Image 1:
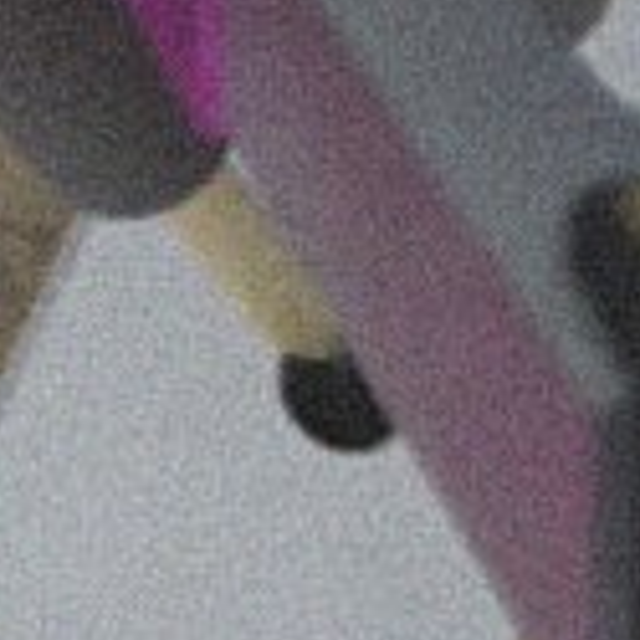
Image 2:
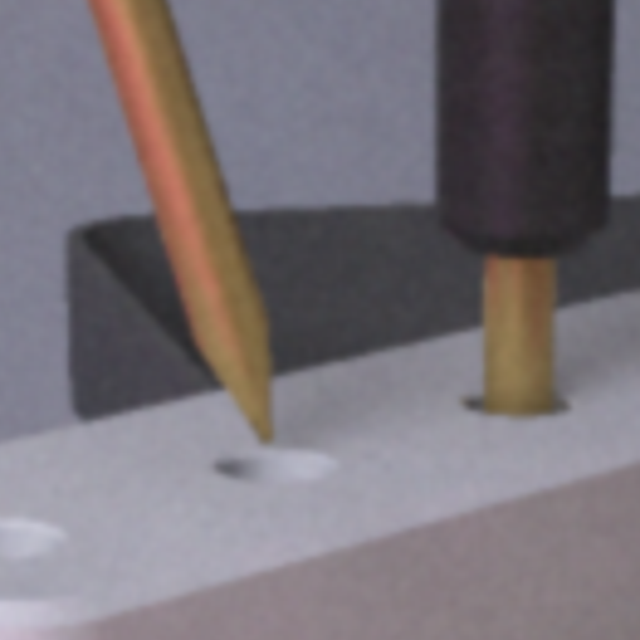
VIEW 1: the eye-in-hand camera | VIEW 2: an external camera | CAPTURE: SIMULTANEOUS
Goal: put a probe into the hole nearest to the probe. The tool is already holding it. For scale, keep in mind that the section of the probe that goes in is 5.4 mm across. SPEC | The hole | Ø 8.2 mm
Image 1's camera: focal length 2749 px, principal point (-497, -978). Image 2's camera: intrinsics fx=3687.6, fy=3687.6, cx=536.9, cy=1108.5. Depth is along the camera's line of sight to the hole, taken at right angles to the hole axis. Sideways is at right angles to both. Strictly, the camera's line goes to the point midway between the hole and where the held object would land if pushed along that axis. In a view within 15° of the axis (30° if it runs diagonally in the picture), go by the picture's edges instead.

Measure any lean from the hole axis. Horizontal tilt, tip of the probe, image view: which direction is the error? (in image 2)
Right
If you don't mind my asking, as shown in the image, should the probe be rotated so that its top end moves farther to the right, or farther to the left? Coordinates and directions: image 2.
Its top end should move 17° farther to the right.
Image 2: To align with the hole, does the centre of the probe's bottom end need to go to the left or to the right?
Right
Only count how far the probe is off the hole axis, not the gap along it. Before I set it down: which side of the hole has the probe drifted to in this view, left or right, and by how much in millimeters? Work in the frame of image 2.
Left, 0.6 millimeters
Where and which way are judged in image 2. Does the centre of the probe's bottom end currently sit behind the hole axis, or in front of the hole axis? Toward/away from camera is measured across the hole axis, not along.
Behind
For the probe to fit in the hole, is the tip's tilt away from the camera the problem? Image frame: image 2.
No
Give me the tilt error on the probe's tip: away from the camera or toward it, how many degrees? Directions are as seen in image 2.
Toward the camera, 9°
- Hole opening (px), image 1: (343, 381)
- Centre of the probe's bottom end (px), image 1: (325, 352)
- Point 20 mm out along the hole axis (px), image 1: (370, 290)
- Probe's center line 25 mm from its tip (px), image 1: (211, 209)
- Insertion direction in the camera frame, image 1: [0.15, 0.65, 0.75]
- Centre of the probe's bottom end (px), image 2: (267, 442)
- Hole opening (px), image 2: (276, 465)
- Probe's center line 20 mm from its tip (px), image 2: (180, 165)
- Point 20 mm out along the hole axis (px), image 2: (274, 181)
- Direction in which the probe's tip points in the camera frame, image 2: [0.28, 0.92, 0.28]
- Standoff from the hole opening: 1.2 mm
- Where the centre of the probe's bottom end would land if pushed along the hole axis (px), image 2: (267, 459)
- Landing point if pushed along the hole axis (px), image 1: (324, 357)
